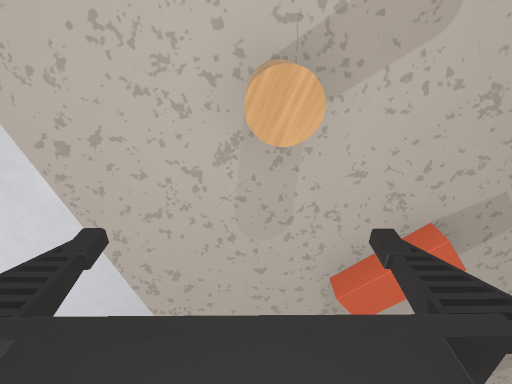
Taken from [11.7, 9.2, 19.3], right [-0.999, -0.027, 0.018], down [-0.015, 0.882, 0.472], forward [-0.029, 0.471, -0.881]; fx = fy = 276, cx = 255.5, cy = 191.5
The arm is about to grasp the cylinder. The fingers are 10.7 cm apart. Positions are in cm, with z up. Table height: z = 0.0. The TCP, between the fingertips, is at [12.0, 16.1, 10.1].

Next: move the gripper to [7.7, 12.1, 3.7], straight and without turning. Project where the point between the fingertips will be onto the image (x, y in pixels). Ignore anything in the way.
[321, 105]

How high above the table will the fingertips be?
3.7 cm

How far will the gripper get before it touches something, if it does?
All the way

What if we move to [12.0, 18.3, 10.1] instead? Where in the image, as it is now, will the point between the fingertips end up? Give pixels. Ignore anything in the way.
[240, 275]

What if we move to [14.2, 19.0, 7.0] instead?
[202, 242]

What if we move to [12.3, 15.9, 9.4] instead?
[233, 221]

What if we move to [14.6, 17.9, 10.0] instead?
[181, 265]
